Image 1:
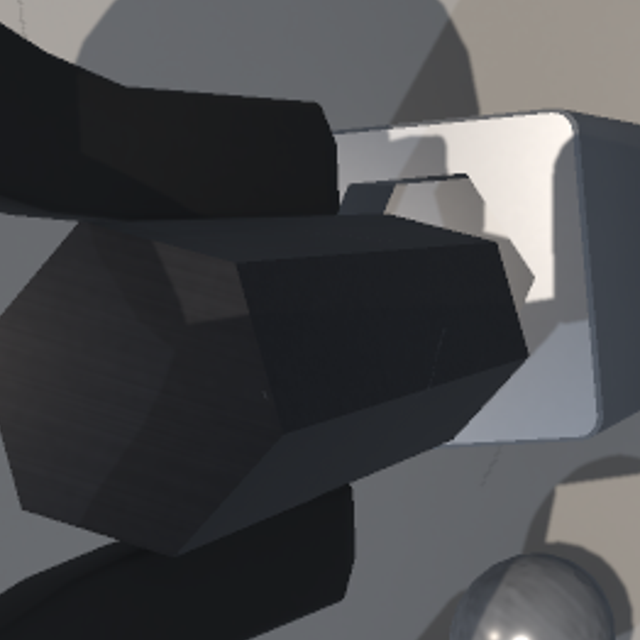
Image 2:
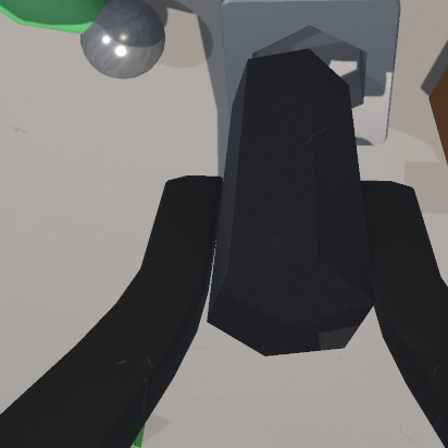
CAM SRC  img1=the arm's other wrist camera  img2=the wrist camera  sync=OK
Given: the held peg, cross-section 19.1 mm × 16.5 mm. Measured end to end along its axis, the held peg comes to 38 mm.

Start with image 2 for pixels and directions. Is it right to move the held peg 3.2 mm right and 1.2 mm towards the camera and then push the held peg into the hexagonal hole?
No. Turn the held peg 18° counterclockwise, as seen from its back end. Then make that move, and guide it straight in.
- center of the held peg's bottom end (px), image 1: (420, 326)
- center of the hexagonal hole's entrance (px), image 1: (416, 286)
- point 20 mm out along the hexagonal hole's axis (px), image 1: (293, 304)
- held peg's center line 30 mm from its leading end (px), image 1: (209, 371)
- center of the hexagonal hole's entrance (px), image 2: (309, 79)
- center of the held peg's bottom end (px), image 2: (289, 95)
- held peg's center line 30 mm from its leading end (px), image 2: (289, 252)
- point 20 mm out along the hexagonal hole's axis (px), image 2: (312, 169)
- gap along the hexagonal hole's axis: 2.5 mm
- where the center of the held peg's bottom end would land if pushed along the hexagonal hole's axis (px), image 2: (289, 85)
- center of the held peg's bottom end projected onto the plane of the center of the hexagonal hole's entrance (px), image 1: (433, 324)
